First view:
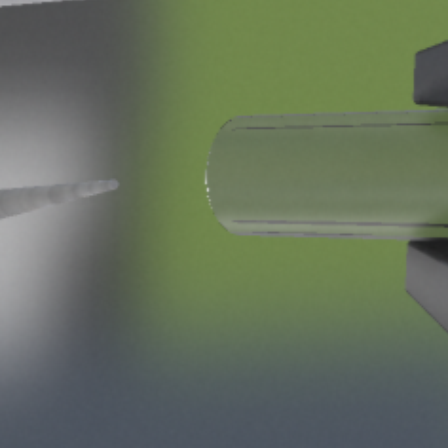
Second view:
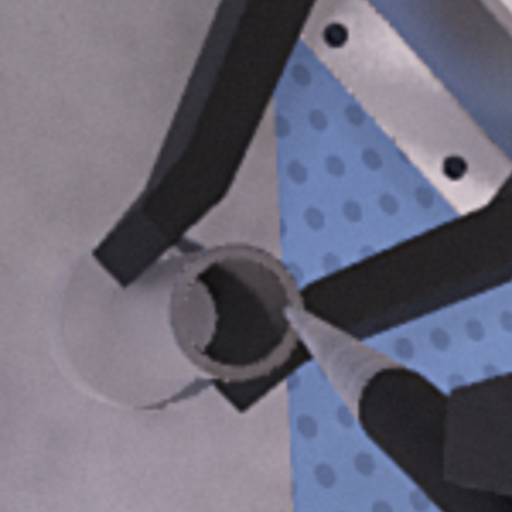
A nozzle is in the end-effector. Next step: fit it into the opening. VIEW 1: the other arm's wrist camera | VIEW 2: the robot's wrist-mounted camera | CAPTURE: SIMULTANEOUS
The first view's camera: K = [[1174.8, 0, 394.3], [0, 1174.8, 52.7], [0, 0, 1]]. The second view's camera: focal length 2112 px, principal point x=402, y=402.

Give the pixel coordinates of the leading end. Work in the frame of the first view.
x=114, y=184
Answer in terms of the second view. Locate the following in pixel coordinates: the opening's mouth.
x=237, y=312
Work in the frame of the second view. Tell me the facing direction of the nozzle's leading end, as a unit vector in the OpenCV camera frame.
[-0.24, -0.21, 0.95]
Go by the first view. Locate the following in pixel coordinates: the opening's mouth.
x=241, y=175
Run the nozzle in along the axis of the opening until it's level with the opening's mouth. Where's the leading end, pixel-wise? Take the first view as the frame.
x=236, y=184
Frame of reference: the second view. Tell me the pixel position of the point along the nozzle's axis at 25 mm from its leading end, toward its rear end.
x=336, y=352
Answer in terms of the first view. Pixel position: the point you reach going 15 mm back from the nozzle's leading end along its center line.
x=53, y=194
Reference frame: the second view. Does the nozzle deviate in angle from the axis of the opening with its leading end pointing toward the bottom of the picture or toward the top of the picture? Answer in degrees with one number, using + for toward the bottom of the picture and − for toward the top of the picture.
-11
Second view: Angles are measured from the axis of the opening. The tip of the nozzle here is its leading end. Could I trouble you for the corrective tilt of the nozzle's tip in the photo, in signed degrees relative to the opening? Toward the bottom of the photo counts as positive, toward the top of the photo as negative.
+11°
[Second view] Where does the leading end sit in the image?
x=290, y=310
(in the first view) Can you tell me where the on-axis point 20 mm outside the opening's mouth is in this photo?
x=133, y=175
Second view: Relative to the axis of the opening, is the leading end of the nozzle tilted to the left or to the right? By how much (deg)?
1° right
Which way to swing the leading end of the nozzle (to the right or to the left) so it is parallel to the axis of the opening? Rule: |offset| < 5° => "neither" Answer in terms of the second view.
neither
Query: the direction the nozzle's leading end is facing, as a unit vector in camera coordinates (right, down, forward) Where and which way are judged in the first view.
[0.79, -0.18, -0.59]
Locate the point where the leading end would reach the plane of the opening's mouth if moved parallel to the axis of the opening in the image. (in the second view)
x=250, y=313
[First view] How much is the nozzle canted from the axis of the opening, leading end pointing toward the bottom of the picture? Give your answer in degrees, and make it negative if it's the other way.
-7
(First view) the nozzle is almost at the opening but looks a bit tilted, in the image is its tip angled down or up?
its tip is angled up.
